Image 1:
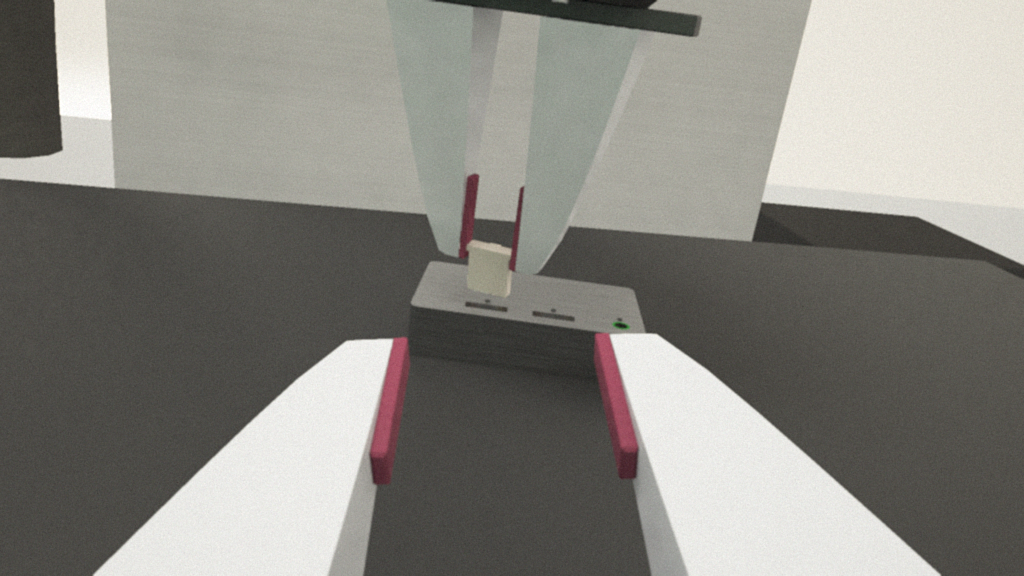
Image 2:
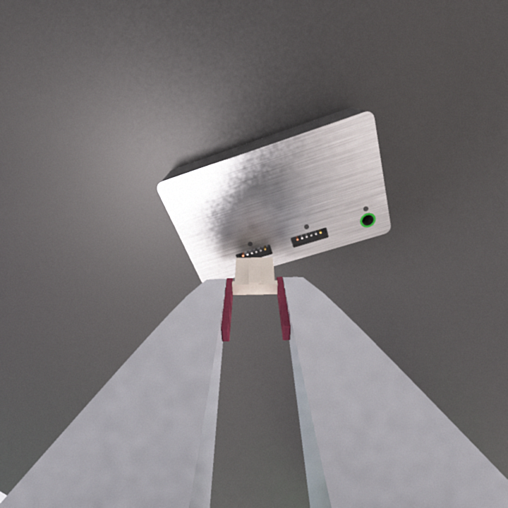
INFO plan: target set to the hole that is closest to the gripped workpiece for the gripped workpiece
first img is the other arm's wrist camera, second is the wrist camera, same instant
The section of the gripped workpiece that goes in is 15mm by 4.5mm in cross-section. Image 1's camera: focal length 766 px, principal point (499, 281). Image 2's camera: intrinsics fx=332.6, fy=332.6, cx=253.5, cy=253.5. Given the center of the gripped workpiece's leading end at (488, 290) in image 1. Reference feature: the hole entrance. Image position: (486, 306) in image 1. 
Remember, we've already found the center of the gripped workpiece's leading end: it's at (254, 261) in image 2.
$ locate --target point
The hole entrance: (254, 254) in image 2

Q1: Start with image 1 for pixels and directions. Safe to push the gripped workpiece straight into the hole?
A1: Not yet. Tilt the gripped workpiece's back end 2.8 degrees right and 7.3 degrees away from the camera, pivoting on its leading end. Turn it 17.3 degrees counterclockwise, as seen from its back end. Then push it straight in.

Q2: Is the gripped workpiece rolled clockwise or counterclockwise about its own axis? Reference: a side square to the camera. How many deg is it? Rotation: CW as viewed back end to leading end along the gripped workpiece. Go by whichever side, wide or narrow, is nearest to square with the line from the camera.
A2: clockwise, 20.4 degrees

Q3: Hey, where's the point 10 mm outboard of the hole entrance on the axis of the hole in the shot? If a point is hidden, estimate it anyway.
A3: (489, 280)

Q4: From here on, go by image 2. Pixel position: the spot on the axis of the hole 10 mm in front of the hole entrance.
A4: (254, 265)

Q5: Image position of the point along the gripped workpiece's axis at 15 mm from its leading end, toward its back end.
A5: (254, 285)

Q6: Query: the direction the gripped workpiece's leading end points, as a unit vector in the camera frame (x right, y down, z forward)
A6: [-0.01, -0.58, 0.81]

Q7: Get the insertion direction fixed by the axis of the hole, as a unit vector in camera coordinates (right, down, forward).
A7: [-0.01, -0.47, 0.88]

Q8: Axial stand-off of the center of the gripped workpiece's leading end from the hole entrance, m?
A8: 0.0063 m

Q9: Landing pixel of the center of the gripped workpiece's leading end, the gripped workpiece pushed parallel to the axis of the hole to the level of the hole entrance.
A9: (254, 254)

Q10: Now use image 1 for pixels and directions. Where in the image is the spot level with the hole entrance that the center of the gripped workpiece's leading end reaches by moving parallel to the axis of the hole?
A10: (486, 307)
